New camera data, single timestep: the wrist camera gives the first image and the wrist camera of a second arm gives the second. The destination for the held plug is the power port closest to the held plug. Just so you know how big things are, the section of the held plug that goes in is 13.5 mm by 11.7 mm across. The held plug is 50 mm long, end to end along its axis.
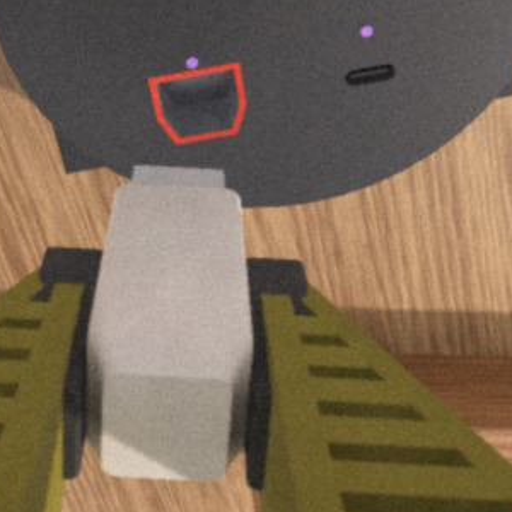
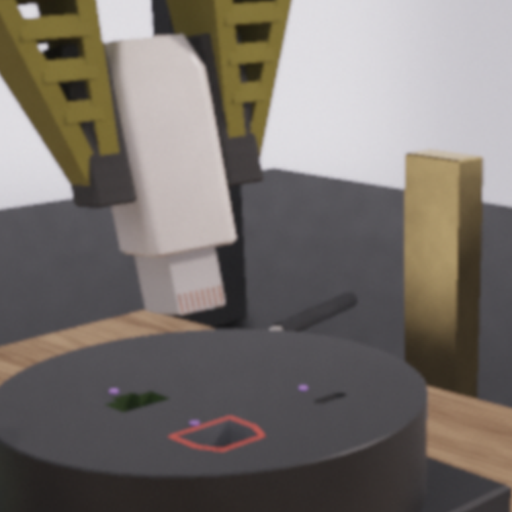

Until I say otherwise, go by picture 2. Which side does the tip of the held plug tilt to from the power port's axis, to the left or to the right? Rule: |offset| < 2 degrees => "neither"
right

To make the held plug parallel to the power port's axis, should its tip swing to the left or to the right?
left

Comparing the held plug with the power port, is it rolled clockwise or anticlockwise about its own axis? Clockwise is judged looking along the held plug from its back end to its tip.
clockwise

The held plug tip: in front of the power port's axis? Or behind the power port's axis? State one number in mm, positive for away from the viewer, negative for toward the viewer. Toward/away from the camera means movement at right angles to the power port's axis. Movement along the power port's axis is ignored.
-2.9

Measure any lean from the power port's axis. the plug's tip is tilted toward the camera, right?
yes

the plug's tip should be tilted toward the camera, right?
no

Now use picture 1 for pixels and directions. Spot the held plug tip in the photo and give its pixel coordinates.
[177, 201]

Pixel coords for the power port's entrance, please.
[200, 105]

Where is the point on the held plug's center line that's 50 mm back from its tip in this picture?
[165, 426]

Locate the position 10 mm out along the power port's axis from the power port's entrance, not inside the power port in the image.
[204, 134]

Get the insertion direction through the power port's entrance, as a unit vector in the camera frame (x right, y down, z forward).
[-0.04, -0.48, 0.88]

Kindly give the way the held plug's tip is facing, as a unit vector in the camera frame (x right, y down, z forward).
[0.03, -0.35, 0.94]

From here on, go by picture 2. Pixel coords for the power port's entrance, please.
[221, 434]

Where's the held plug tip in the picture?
[190, 307]

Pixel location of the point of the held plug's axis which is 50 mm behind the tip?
[138, 42]

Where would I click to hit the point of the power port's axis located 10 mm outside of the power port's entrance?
[219, 389]

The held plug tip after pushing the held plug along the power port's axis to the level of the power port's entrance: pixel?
[199, 441]

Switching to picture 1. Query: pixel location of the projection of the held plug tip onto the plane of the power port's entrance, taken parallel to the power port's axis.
[170, 108]
